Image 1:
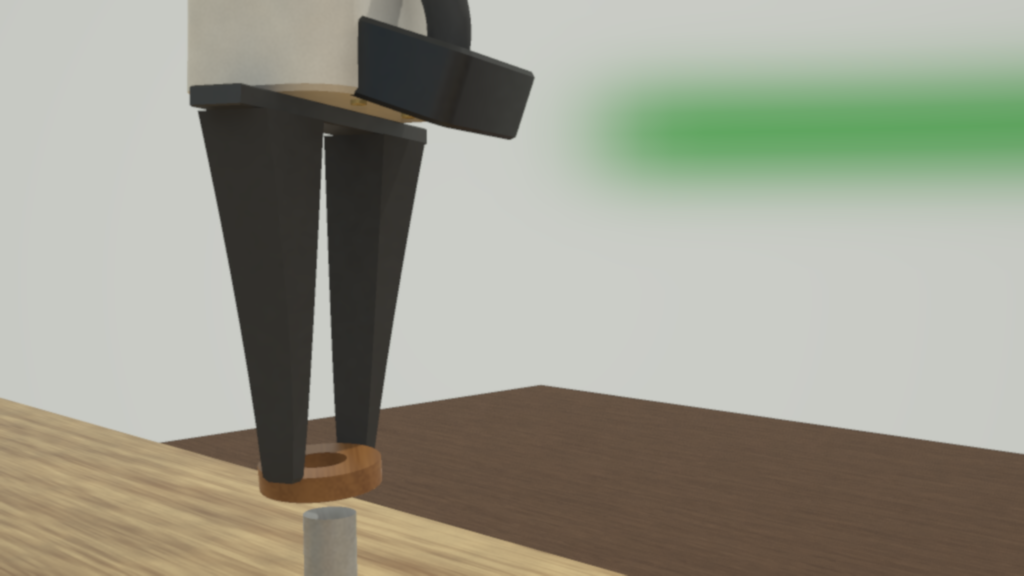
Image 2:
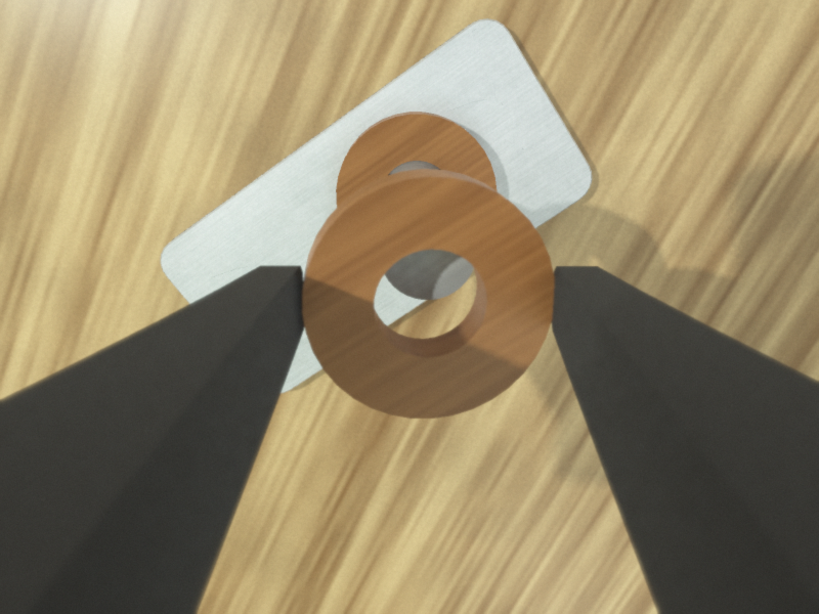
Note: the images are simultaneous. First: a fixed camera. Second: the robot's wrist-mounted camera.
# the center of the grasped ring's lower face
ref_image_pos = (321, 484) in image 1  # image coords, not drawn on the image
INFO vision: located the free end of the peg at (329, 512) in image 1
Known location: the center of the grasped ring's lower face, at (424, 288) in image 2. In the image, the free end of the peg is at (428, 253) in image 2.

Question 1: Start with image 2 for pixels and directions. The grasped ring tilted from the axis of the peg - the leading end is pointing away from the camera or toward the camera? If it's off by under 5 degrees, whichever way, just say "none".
none
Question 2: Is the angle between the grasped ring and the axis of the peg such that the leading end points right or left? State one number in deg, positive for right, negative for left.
-5
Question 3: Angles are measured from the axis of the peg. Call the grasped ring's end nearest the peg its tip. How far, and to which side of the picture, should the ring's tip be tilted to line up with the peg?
5° to the right
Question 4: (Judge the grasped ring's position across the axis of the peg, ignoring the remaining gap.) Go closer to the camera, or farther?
Closer.
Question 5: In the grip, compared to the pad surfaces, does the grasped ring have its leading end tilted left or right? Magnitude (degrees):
left, 8 degrees
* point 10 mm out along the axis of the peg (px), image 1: (329, 482)
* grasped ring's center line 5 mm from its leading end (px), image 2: (428, 298)
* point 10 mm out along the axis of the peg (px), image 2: (431, 269)
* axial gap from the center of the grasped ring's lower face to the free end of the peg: 8.9 mm
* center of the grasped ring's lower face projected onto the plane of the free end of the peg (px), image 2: (421, 273)
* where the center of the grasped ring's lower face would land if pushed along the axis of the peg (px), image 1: (321, 511)
